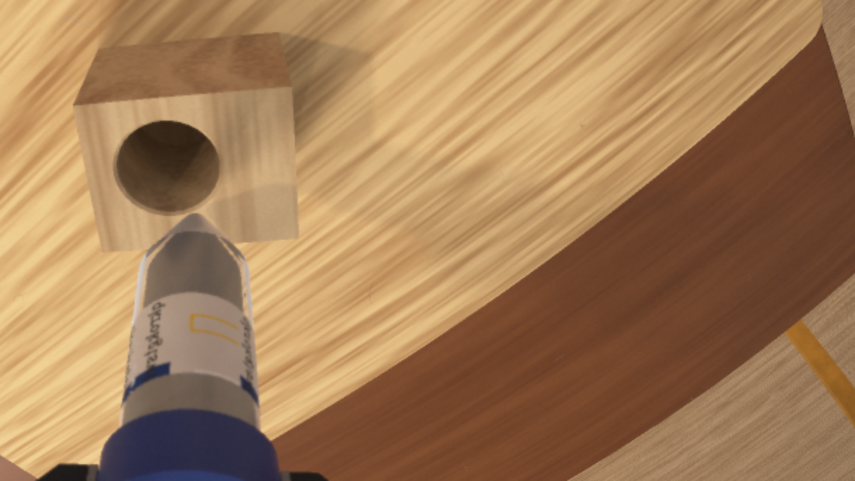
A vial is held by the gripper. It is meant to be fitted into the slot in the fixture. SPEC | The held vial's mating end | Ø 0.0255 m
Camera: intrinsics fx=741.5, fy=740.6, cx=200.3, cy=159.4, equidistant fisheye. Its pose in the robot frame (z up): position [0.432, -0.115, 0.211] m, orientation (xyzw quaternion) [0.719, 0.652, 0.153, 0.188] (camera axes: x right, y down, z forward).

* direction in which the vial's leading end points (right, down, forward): [0.01, -0.47, 0.89]

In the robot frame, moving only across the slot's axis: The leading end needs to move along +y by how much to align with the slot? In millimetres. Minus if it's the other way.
-6
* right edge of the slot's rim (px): [219, 173]
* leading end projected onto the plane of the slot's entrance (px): [196, 204]

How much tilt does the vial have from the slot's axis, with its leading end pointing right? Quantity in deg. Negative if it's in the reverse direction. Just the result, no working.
-1

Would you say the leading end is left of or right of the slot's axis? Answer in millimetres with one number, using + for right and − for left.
+8

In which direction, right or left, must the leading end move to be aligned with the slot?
left
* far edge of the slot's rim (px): [164, 212]
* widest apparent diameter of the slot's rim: 104 px
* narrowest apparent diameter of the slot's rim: 90 px
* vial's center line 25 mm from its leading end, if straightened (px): [191, 283]
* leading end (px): [195, 223]

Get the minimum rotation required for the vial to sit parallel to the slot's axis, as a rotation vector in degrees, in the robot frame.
[1, 0, 0]
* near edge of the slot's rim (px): [171, 122]

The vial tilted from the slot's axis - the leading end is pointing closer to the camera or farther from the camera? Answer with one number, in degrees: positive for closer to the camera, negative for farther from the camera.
0

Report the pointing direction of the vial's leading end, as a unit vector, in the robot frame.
[0.00, -0.02, -1.00]

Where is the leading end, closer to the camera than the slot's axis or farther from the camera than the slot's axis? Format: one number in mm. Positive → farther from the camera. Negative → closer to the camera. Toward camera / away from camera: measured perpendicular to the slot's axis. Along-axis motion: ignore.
+10

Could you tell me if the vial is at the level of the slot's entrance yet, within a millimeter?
no
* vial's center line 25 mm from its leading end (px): [193, 282]

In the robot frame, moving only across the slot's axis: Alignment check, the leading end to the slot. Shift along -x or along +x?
-x
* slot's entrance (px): [167, 169]
